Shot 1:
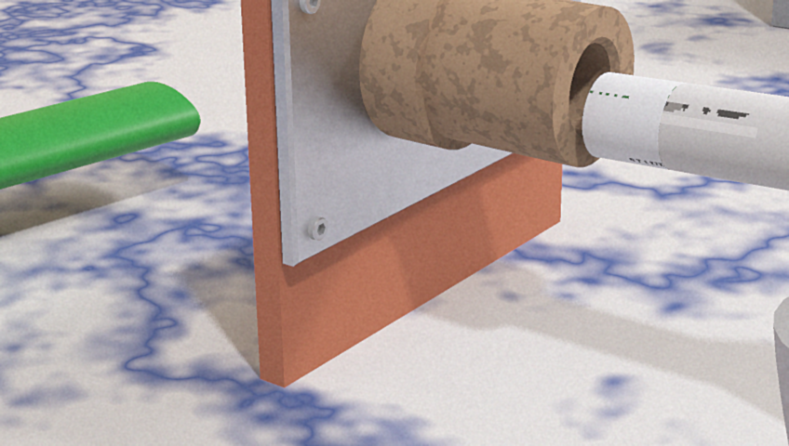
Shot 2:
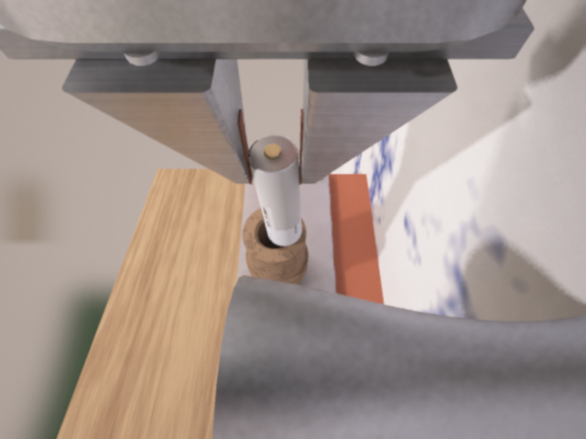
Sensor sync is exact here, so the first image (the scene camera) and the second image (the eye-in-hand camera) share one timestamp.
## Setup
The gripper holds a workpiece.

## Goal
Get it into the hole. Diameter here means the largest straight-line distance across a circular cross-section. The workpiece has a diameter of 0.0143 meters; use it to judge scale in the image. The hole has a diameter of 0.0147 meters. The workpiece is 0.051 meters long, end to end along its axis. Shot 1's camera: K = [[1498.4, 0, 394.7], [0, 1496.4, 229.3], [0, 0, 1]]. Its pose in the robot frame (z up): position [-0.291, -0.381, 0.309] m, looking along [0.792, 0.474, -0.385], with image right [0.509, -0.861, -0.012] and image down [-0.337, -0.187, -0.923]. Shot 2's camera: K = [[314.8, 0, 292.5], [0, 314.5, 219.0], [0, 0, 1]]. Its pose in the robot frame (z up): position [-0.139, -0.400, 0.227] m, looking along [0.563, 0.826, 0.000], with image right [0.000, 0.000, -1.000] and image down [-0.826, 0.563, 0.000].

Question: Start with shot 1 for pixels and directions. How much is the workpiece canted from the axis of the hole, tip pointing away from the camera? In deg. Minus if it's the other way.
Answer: 1

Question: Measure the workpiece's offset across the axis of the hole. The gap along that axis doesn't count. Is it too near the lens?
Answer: No

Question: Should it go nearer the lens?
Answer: Yes

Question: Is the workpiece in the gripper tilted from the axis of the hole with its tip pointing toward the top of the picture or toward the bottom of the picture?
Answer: Down

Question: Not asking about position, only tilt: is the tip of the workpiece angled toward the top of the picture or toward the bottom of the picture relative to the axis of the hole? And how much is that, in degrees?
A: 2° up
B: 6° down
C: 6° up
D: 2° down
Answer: D
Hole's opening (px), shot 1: (595, 87)
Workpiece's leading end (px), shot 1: (602, 114)
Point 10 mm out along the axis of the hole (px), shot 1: (648, 98)
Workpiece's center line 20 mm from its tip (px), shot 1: (712, 131)
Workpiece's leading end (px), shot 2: (284, 230)
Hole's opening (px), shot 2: (274, 232)
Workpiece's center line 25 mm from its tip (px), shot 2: (280, 199)
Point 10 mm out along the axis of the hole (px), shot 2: (273, 221)
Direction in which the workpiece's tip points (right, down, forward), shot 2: [0.04, 0.47, 0.88]
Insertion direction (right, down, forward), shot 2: [0.00, 0.47, 0.88]
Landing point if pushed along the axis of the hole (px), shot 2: (284, 232)
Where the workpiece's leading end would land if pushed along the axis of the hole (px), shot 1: (594, 113)
